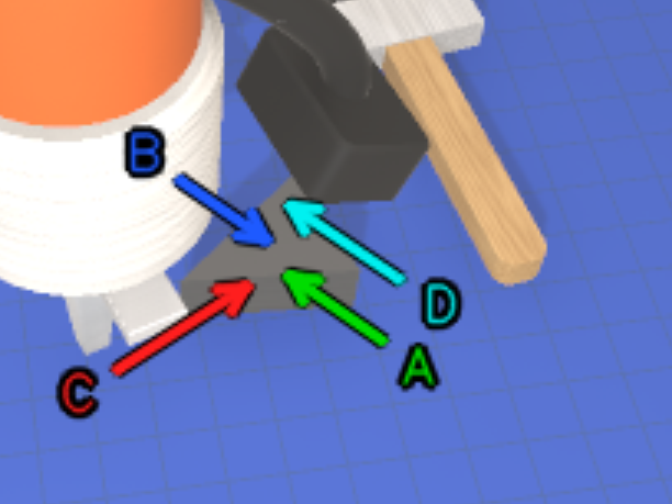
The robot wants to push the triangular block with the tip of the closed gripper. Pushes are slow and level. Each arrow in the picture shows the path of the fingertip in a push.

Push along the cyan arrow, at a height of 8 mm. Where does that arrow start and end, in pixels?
From (399, 279) to (290, 205)

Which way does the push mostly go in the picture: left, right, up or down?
left

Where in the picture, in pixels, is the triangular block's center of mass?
(276, 259)

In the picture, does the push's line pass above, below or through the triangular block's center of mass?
Above it

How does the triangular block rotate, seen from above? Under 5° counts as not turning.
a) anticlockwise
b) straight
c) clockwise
a
